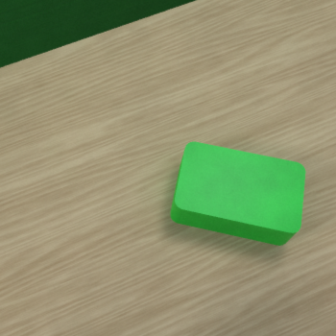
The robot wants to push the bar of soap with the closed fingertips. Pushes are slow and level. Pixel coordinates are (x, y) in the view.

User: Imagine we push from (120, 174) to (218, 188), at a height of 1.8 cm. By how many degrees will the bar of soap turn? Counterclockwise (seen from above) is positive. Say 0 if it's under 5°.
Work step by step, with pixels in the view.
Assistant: In the view, it goes mostly right.
The center of mass is at (236, 193).
The push's line passes through the center of mass.
Pushing right, through the center of mass, slides it with almost no turn.
Answer: 0
